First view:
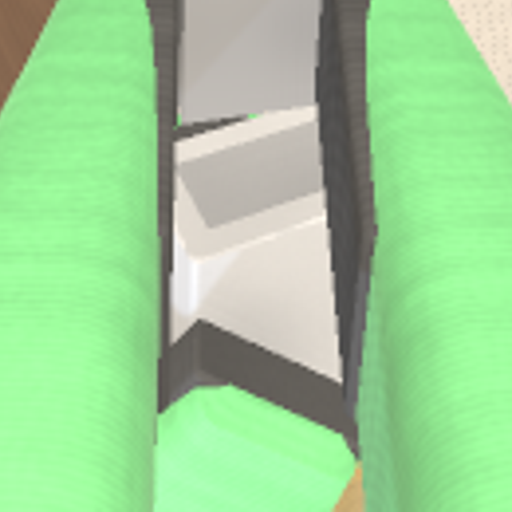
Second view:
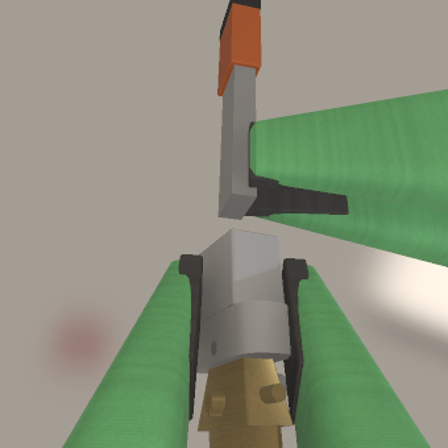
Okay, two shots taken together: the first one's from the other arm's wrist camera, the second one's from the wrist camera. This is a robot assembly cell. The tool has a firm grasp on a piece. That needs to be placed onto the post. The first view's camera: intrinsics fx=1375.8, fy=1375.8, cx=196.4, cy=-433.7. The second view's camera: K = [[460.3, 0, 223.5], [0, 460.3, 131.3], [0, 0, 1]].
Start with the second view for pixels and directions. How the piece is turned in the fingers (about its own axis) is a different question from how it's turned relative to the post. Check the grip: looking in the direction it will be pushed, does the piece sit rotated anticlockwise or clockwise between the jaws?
It sits rotated clockwise between the jaws.

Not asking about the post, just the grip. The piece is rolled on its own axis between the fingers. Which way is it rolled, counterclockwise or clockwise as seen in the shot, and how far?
Clockwise, 25°

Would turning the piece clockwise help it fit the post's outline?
No.

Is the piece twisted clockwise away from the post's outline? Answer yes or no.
Yes

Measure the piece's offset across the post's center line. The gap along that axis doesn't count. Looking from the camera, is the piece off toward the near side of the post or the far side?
Far side

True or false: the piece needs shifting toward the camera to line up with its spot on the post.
True

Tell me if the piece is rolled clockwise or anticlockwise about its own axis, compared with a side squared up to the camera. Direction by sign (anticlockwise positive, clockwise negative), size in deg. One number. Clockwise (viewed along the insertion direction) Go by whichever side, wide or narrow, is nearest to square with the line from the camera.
-28

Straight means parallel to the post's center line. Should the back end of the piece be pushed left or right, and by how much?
Left, 3°

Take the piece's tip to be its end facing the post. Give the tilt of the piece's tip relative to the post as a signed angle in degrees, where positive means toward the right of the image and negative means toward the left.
-3°

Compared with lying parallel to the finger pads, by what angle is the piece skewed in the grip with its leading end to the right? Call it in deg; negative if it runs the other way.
-3
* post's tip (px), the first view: (259, 83)
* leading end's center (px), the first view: (272, 169)
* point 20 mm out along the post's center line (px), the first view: (251, 229)
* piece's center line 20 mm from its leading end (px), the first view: (264, 314)
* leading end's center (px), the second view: (235, 247)
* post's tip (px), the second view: (236, 207)
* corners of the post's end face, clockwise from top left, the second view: (231, 193), (257, 196), (241, 220), (218, 217)
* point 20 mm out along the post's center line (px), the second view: (235, 274)
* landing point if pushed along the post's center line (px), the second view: (235, 209)
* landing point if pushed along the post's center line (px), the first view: (277, 82)

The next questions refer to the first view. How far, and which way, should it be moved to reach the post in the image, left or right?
1.7 mm left

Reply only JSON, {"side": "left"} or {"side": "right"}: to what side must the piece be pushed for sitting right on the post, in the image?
{"side": "left"}
